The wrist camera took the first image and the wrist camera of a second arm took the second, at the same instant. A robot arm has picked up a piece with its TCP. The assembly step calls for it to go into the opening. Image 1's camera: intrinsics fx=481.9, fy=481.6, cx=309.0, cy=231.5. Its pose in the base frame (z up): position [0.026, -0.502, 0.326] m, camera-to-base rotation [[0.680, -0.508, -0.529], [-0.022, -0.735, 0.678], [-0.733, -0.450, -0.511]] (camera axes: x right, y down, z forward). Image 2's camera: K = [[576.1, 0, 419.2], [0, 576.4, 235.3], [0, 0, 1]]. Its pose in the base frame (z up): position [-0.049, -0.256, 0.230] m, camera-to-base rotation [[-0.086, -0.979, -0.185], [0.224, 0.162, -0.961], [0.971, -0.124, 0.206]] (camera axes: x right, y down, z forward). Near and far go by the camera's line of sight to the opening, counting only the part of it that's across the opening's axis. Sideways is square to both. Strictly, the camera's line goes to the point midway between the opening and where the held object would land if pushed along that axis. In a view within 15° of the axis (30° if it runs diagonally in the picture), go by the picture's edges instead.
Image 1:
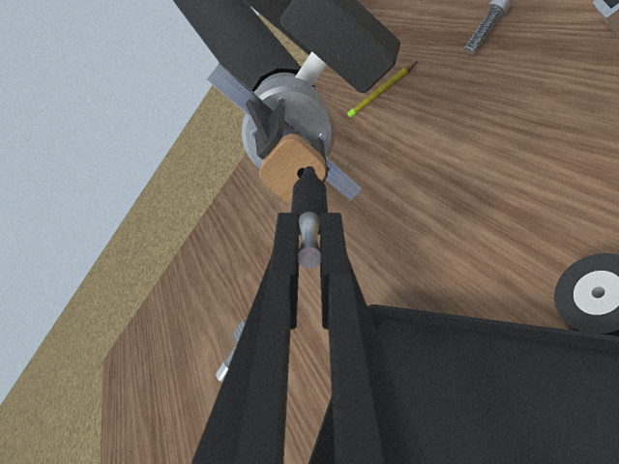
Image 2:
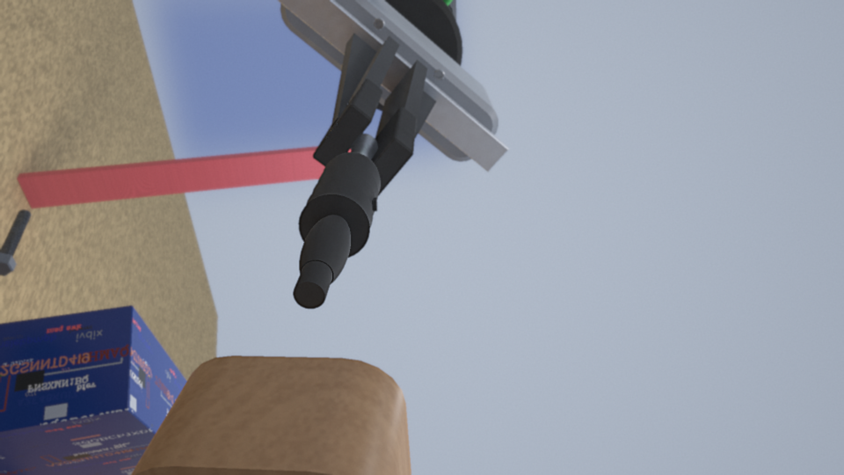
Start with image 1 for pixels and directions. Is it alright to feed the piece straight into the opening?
No. Tilt the piece's rear end 6° up in the image, pivoting on its tip. Shift the piece 3 mm left and 5 mm down in the image. Then guide it straight in.
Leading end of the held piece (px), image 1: (309, 171)
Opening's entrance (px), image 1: (302, 173)
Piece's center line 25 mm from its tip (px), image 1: (309, 192)
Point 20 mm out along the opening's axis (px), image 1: (302, 184)
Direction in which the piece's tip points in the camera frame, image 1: [0.00, -0.45, 0.89]
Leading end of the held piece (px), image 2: (309, 295)
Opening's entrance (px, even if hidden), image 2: (272, 414)
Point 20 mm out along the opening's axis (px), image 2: (311, 316)
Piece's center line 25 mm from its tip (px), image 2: (334, 225)
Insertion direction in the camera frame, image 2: [-0.08, 0.50, -0.86]
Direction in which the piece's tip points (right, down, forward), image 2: [-0.02, 0.42, -0.91]
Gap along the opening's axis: 17 mm
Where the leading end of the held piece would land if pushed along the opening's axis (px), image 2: (273, 379)
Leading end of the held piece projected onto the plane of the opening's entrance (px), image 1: (309, 162)
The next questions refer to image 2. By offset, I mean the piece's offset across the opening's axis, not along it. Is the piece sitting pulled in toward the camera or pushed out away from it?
Pulled in toward the camera, 6 mm.
